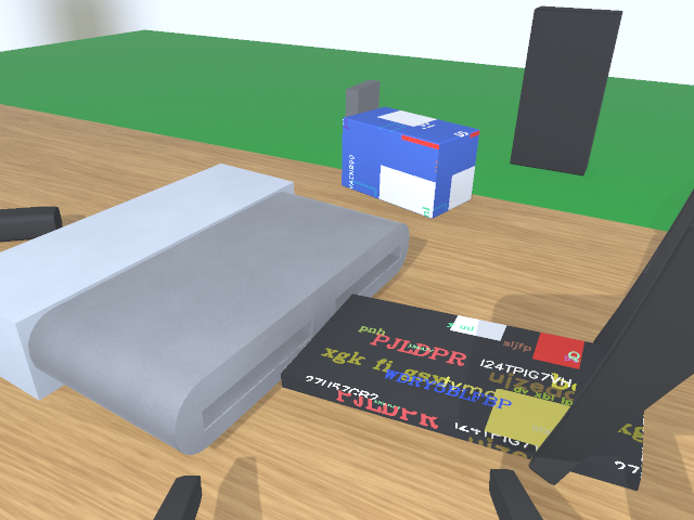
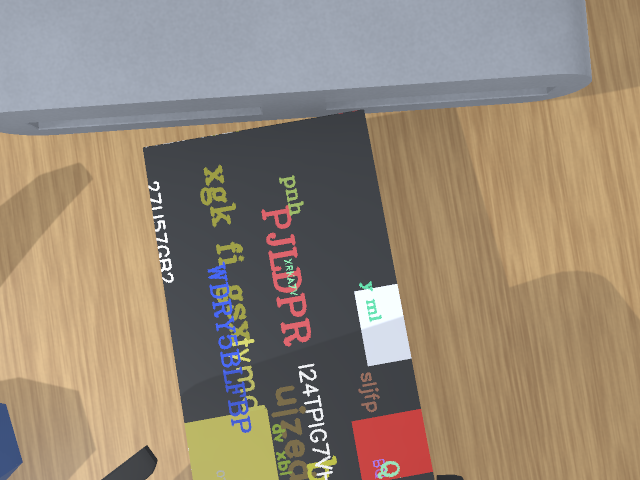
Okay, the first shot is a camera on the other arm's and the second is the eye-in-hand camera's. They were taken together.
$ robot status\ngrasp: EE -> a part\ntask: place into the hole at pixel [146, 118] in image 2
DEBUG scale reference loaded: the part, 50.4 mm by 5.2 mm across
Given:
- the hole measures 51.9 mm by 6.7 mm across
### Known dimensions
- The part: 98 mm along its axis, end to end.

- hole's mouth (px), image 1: (264, 369)
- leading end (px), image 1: (320, 335)
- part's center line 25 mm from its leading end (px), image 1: (389, 352)
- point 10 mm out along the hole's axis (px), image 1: (290, 380)
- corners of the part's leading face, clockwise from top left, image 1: (352, 293), (352, 305), (281, 387), (280, 373)
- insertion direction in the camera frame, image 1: [-0.85, -0.26, 0.45]
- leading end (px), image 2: (254, 131)
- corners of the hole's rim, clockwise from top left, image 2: (25, 123), (259, 107), (262, 114), (38, 129)
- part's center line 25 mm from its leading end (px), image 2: (273, 238)
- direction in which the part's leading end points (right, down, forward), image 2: [-0.18, -0.98, 0.10]
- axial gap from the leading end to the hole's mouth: 4.4 mm
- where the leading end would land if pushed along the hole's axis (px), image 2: (253, 111)
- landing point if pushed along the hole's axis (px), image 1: (309, 331)

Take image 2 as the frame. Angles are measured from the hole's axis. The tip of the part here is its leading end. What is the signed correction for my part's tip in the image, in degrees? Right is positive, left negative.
5°

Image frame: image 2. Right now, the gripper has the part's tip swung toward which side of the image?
Left

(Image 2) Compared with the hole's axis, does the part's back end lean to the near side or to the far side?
near side

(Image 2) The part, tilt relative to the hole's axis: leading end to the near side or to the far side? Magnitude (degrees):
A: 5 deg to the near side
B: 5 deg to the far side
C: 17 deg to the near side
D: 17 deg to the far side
B

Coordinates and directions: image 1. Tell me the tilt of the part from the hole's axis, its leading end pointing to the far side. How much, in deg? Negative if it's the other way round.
-1
